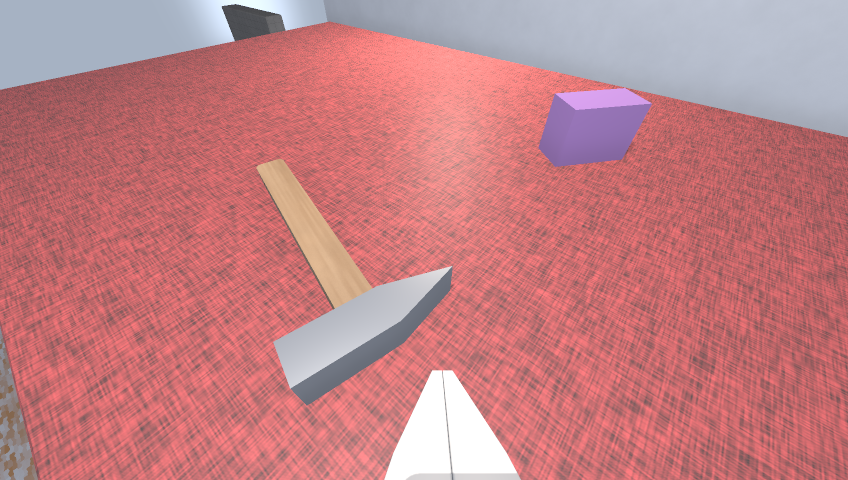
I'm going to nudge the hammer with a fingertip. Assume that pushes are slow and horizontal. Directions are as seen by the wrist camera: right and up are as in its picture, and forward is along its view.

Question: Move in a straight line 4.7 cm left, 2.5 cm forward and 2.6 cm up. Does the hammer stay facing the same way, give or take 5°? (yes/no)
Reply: yes

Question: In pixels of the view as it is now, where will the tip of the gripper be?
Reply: [365, 319]

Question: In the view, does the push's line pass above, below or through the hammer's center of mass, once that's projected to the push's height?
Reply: Through it
